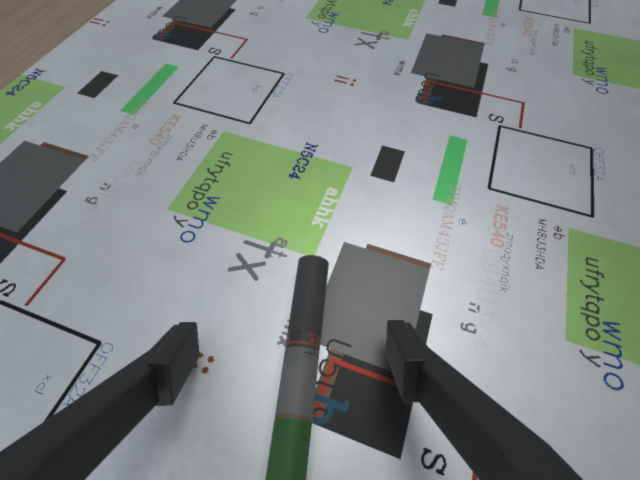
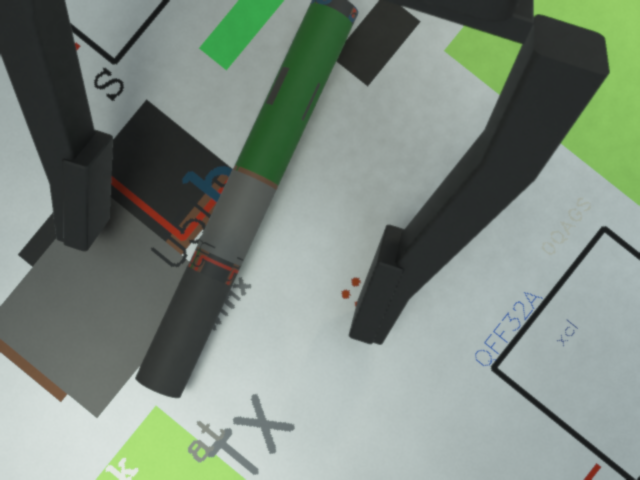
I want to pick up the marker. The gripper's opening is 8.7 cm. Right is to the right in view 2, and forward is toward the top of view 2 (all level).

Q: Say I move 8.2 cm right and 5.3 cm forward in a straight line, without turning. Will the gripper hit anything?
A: Yes.
